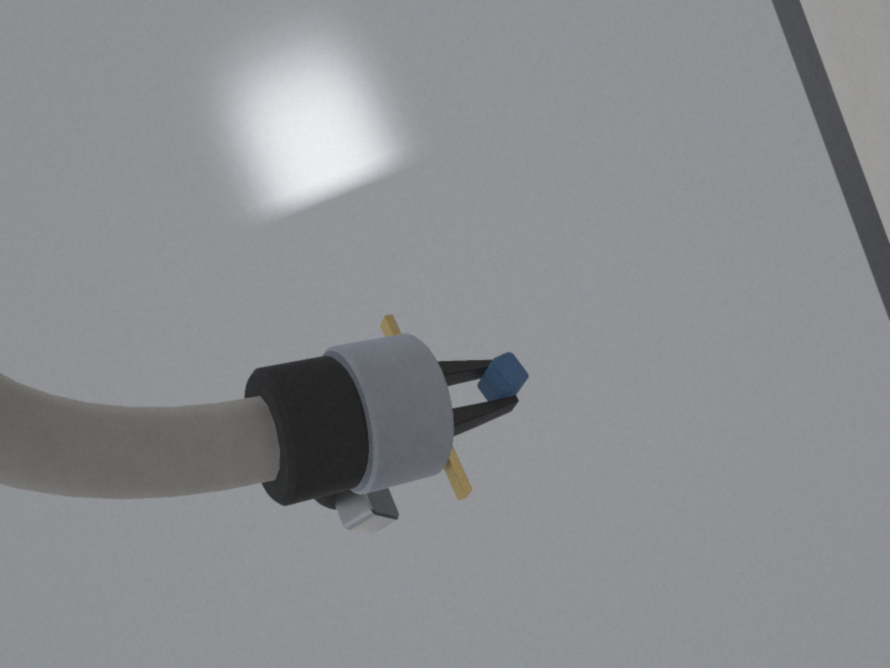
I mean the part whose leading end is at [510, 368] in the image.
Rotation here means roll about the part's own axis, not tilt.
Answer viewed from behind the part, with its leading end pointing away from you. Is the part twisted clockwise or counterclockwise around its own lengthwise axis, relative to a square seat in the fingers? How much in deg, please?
Clockwise, 11 degrees
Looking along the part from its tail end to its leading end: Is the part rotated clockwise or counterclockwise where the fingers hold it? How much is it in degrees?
Clockwise, 11 degrees
